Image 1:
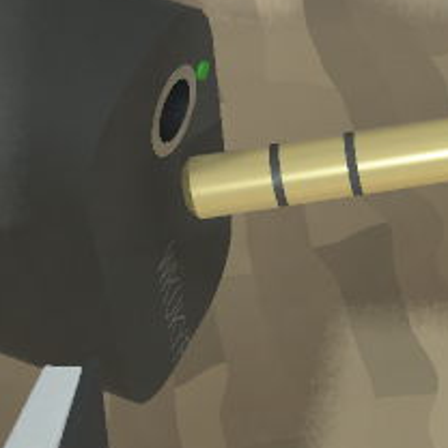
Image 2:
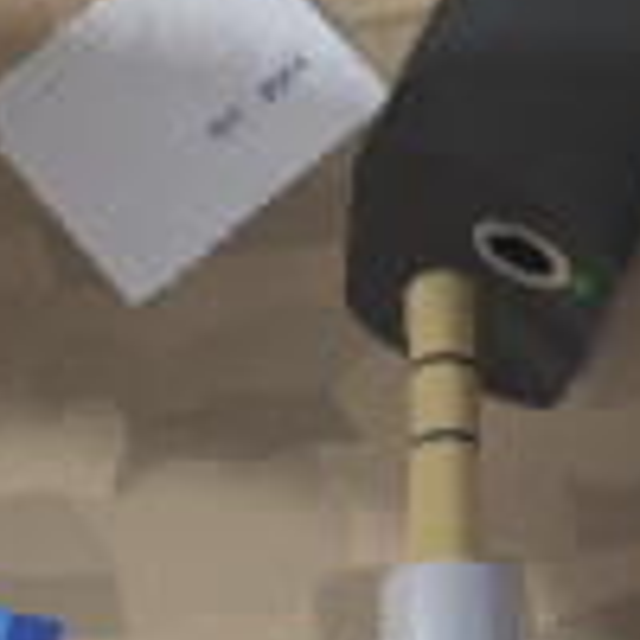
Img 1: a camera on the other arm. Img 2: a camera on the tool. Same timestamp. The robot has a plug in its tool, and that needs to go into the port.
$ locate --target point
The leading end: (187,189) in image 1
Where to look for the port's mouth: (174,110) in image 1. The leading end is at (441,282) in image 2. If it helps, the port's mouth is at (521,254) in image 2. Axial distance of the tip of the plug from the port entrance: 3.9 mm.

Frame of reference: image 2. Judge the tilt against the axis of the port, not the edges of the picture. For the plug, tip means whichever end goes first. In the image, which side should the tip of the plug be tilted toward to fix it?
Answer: Right
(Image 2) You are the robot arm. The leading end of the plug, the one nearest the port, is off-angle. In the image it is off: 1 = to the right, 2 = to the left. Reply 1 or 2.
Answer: 2
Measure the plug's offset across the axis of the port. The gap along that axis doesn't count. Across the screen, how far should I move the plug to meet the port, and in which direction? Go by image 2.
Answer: 5 mm to the right
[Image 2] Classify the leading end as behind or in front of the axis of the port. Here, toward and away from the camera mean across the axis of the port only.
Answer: behind
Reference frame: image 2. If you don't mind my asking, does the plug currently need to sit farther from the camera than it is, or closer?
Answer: closer
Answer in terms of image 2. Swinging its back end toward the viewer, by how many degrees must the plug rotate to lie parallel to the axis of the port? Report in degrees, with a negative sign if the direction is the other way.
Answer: -12.0
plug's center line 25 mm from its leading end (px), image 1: (433,151)
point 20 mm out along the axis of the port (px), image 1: (357,168)
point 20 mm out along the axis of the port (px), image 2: (424,447)
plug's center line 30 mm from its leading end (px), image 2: (447,585)
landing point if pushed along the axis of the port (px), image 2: (459,246)
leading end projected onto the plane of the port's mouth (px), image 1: (152,177)
